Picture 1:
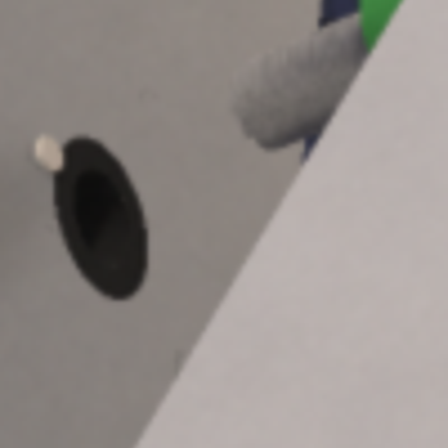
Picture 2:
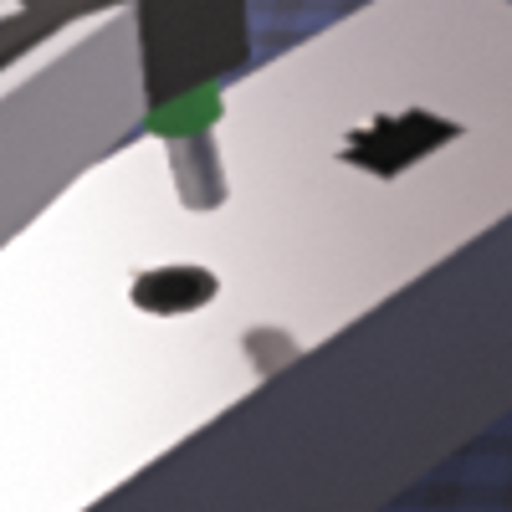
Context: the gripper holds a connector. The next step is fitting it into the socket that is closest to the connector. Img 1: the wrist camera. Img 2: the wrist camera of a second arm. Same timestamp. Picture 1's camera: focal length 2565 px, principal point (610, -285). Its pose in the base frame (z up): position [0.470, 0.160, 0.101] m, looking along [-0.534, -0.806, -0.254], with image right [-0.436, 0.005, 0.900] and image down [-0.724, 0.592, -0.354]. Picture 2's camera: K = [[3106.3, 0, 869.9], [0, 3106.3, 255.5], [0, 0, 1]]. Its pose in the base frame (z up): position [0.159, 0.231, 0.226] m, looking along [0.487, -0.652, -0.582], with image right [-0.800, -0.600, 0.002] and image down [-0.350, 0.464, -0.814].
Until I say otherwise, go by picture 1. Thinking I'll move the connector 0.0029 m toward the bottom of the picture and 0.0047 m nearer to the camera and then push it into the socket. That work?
Not yet. Tilt the connector's tail end 3° toward the bottom of the picture and 5° further from the camera, pivoting on its tip. Then make that move, and slide it straight in.
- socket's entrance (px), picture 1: (101, 217)
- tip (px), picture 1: (249, 111)
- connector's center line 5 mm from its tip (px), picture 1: (318, 81)
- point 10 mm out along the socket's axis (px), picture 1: (251, 164)
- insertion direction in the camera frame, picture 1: [-0.90, 0.35, 0.25]
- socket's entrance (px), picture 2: (173, 289)
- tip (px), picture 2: (206, 203)
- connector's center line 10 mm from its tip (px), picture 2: (185, 124)
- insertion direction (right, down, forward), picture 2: [0.00, 0.81, 0.58]
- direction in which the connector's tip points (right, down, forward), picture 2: [0.10, 0.82, 0.56]
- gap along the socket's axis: 0.0087 m
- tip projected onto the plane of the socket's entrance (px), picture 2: (216, 268)
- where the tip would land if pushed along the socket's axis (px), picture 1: (123, 157)

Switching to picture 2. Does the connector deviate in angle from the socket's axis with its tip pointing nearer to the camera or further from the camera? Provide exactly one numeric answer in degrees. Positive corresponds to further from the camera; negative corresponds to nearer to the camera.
-3

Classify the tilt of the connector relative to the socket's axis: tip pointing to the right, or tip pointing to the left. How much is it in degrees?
5° right

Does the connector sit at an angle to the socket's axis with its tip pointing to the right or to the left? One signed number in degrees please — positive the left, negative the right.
-5
